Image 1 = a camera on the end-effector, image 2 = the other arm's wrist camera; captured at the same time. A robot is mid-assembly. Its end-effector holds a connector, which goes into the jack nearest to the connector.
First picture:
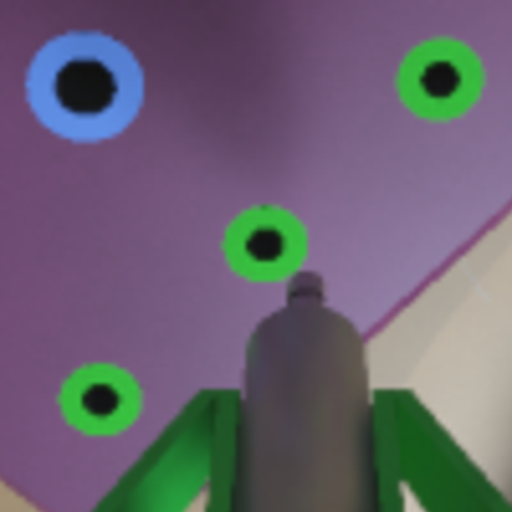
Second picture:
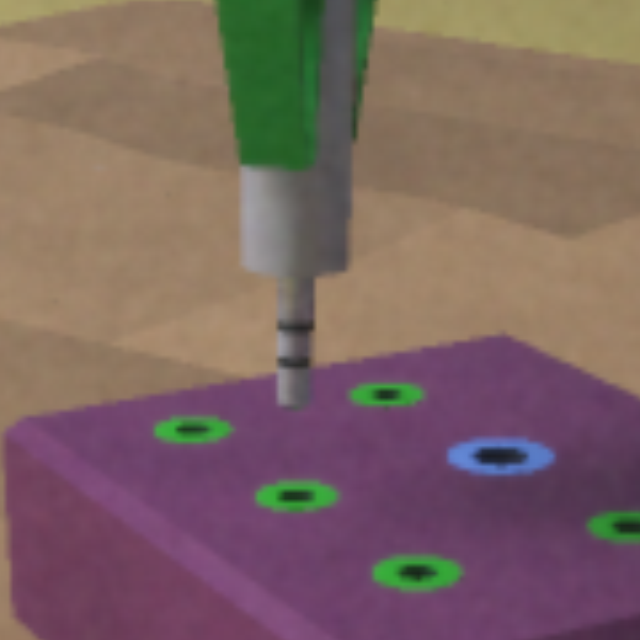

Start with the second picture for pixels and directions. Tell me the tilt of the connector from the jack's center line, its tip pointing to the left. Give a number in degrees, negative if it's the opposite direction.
2
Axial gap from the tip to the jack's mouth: 10.7 mm
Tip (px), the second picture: (293, 406)
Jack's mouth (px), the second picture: (297, 496)

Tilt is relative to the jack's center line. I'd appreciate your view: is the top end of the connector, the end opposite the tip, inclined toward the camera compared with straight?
No

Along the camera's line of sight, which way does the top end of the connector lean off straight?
Away from the camera
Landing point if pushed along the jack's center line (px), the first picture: (300, 235)
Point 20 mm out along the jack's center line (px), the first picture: (272, 344)
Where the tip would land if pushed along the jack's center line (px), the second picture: (295, 508)
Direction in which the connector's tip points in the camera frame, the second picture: [-0.01, 0.94, 0.35]
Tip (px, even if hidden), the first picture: (306, 284)
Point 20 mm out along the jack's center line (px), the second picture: (294, 304)
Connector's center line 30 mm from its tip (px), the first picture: (305, 463)
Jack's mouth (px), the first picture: (265, 244)
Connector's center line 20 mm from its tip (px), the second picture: (297, 203)

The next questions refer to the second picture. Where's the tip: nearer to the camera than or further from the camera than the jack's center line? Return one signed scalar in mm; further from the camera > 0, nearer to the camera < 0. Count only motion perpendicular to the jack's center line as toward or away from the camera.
-3.6

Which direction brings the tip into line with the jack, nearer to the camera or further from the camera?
Further
